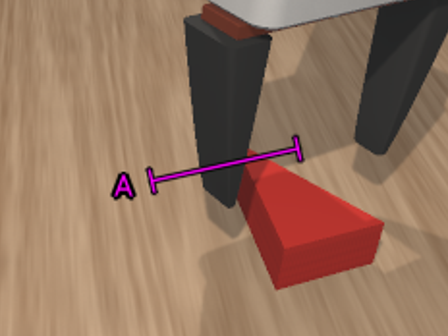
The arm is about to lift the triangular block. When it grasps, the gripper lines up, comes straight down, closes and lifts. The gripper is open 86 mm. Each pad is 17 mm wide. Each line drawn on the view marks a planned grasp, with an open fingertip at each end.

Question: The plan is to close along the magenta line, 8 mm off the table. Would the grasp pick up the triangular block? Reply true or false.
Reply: true
